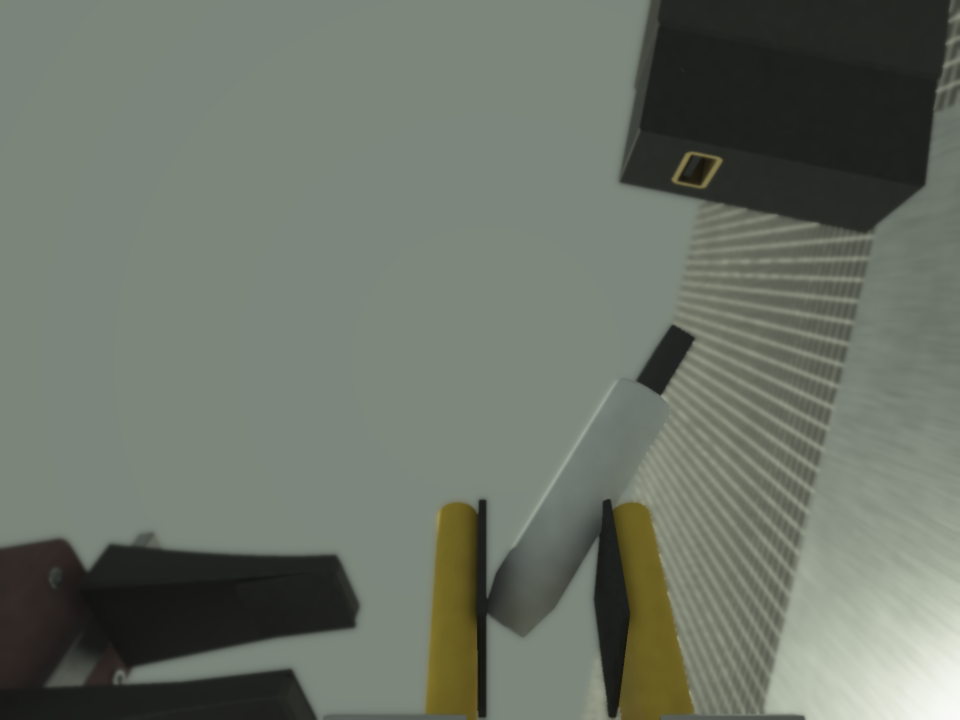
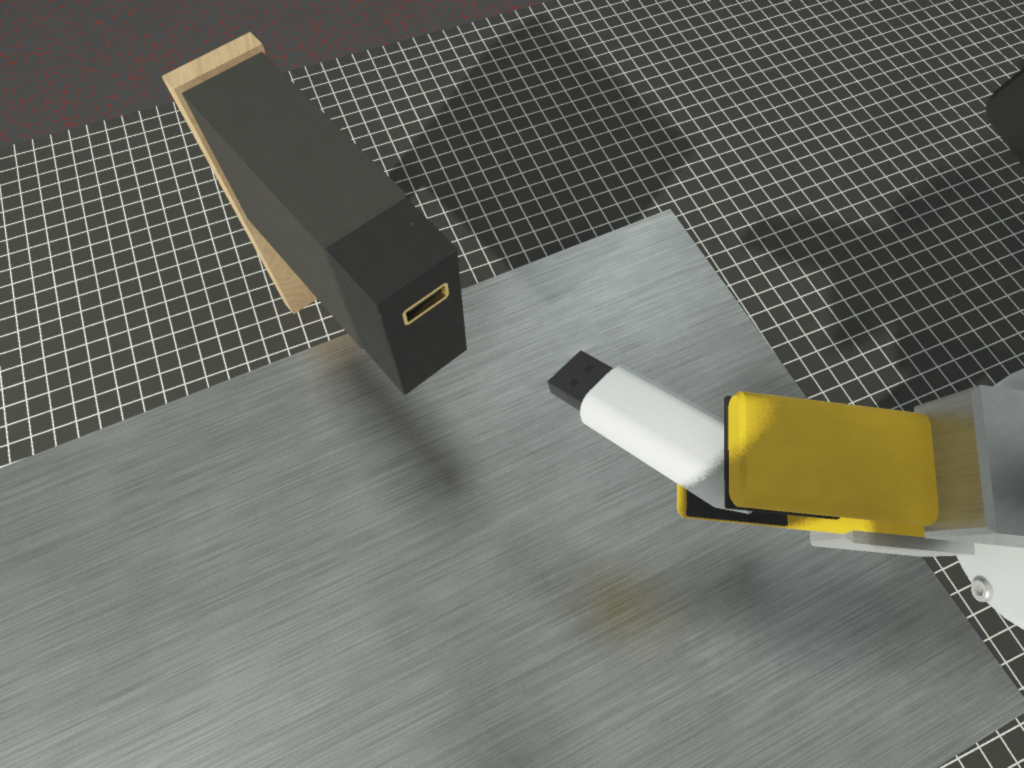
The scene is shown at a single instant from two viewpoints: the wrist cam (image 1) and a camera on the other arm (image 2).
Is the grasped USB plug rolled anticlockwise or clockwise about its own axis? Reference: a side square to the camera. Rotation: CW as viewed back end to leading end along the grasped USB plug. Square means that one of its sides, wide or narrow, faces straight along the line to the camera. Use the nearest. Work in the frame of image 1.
clockwise
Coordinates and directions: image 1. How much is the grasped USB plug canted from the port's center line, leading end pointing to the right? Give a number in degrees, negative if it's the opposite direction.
+20
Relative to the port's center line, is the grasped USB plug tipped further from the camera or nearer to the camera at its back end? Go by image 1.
nearer
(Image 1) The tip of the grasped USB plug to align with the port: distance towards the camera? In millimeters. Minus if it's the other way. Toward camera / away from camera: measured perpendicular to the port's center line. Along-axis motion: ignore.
-13.4
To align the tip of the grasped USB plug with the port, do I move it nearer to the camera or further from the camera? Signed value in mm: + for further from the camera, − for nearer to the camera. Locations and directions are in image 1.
+13.4
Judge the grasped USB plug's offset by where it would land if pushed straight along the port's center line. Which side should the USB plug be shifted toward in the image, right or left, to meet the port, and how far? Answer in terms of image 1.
Left, 1.5 mm
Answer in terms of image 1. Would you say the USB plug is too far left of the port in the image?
No
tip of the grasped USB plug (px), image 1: (675, 341)
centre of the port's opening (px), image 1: (696, 170)
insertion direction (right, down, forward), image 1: [0.21, -0.96, 0.21]
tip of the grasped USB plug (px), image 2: (565, 371)
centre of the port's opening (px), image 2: (426, 304)
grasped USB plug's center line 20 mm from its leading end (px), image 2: (630, 409)
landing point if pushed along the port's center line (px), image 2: (467, 273)
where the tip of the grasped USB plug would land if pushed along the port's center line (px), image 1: (710, 137)
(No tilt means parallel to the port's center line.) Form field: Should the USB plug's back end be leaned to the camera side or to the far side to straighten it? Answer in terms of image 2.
The back end should be leaned 18° to the far side.
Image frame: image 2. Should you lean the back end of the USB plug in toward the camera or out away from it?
away
